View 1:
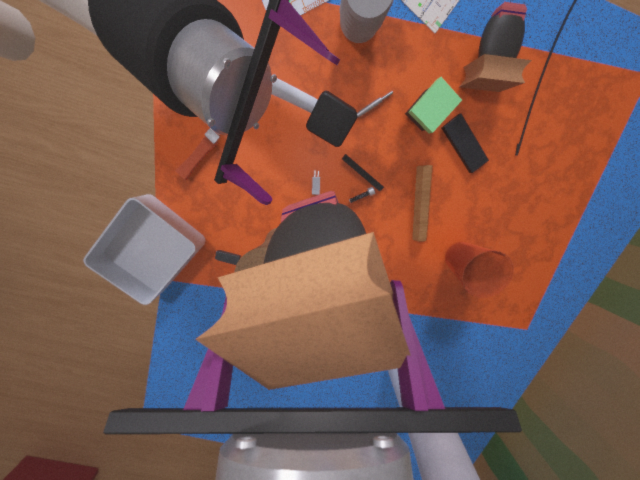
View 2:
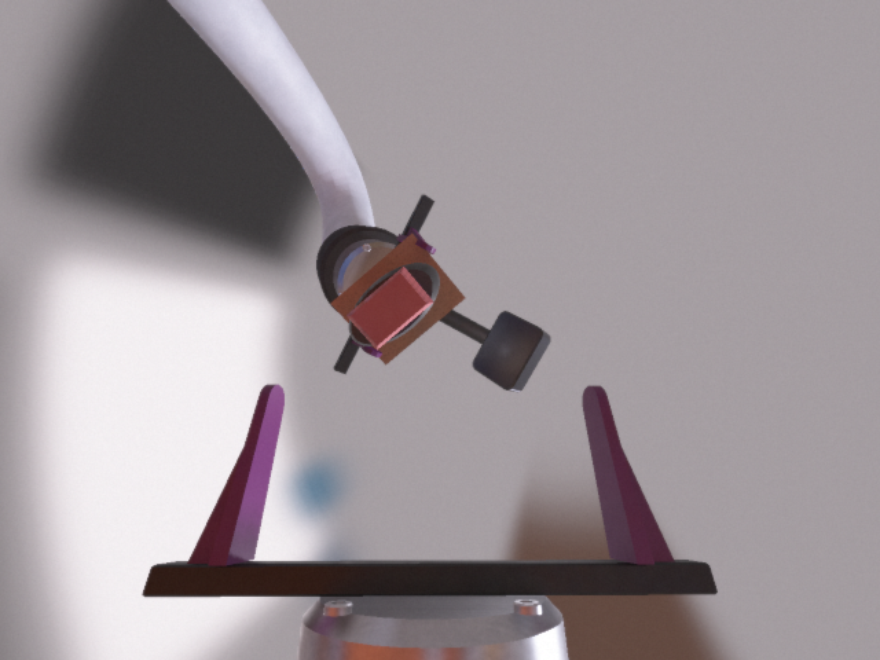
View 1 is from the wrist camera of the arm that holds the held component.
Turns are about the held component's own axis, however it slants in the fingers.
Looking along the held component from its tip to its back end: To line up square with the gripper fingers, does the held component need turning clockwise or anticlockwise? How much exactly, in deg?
22 degrees anticlockwise

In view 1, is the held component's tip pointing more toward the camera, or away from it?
Away
